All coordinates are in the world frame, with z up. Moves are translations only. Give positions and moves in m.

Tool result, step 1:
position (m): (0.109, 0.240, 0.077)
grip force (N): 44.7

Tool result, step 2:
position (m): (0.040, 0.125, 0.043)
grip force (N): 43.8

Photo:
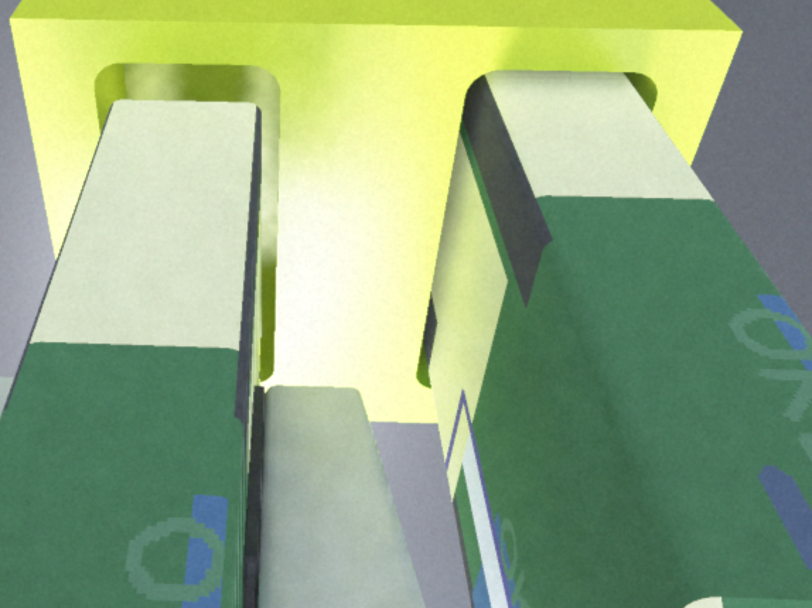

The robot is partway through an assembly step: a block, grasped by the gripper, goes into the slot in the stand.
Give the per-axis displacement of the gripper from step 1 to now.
(-0.069, -0.115, -0.034)
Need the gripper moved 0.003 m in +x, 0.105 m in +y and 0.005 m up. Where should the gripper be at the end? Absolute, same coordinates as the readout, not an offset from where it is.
(0.043, 0.230, 0.048)
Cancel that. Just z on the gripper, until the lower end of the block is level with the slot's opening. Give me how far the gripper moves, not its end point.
(0.000, 0.000, 0.000)
